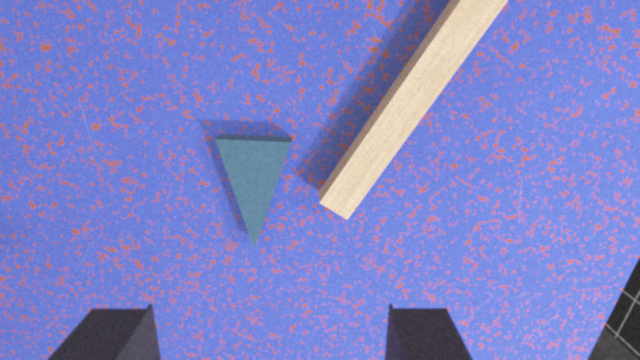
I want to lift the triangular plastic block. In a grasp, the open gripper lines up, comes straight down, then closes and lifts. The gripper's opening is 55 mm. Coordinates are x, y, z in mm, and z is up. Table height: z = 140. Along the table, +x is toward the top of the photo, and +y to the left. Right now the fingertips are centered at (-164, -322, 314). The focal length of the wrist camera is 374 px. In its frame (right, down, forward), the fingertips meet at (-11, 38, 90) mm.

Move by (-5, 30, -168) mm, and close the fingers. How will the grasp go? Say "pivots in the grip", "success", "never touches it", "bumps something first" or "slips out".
success

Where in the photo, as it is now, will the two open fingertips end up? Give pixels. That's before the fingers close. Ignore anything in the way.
(213, 163) and (295, 164)

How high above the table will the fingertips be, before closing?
6 mm

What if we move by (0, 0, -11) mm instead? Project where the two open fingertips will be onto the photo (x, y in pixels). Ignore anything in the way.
(174, 308) and (378, 308)

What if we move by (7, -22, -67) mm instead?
(276, 205) and (411, 205)
